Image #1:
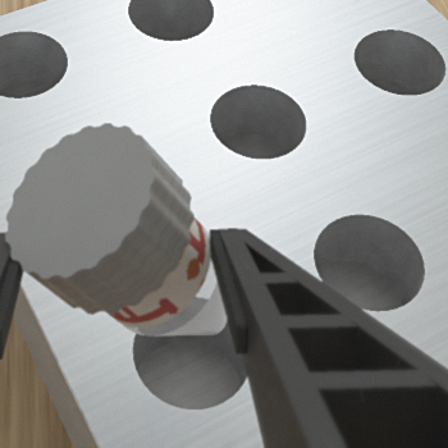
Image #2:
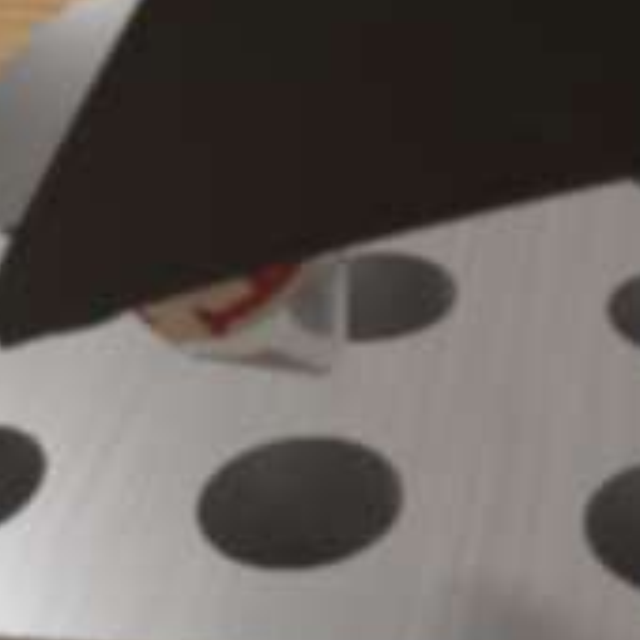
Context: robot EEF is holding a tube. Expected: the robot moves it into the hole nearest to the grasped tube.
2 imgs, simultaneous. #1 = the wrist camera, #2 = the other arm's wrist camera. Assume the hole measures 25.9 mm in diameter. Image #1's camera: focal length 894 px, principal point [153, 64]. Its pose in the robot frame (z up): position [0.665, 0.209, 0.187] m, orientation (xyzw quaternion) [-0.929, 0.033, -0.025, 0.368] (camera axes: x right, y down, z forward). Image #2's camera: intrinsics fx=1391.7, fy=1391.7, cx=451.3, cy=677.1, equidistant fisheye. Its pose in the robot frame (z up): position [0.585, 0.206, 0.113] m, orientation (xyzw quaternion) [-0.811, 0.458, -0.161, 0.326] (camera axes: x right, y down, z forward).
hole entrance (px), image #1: [192, 350]
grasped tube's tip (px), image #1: [213, 321]
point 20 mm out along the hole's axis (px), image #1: [197, 305]
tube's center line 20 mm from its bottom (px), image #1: [164, 276]
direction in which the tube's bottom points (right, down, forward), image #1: [0.49, 0.59, 0.64]
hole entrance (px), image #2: [299, 499]
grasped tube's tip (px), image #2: [323, 354]
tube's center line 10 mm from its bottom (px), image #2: [285, 311]
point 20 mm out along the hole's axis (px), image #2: [280, 366]
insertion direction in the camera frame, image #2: [0.04, 0.68, 0.74]
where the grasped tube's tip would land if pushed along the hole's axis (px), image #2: [339, 498]
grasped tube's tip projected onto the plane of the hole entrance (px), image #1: [206, 369]
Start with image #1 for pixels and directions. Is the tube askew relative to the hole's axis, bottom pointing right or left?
right
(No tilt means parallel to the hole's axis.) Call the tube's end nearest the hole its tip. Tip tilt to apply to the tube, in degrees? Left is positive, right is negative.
+30°
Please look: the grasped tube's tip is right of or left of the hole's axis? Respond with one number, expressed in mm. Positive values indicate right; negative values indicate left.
3
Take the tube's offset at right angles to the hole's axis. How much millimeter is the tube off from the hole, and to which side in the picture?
3 mm to the right
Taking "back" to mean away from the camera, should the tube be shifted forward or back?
back
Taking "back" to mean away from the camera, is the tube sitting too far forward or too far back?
too far forward
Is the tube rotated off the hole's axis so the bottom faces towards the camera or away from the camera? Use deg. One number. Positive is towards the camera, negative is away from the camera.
-6
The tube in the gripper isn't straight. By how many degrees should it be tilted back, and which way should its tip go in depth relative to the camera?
6°, tip toward the camera
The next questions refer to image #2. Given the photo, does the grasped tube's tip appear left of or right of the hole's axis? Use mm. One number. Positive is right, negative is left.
5
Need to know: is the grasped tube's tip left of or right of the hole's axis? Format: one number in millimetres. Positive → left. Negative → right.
-5
